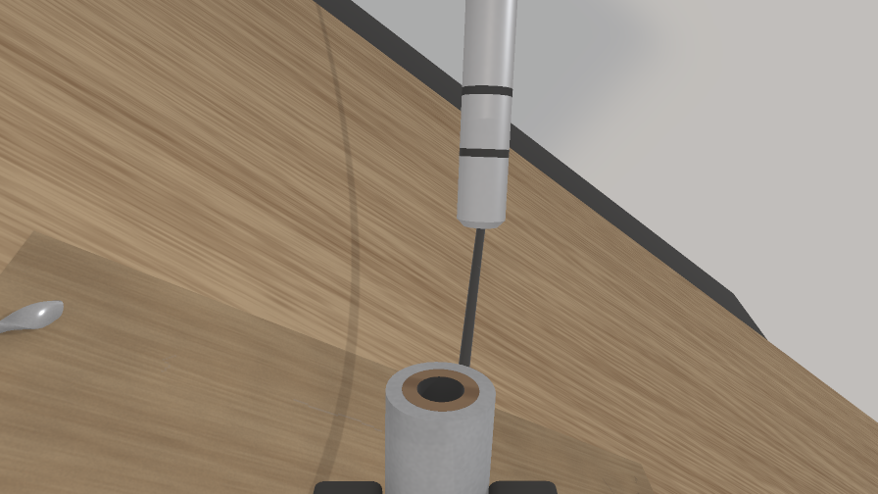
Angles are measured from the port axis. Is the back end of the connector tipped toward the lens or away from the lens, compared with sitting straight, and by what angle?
Away from the lens, 7°
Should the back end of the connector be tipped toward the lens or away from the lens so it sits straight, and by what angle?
Toward the lens, 7°
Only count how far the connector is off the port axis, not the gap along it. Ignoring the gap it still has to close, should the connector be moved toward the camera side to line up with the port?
No
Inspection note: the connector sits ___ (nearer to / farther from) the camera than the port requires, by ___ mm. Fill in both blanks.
Nearer to, 2.0 mm
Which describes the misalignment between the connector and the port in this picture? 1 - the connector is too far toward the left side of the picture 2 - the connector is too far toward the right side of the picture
2
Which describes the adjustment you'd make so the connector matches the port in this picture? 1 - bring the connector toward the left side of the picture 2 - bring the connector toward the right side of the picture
1
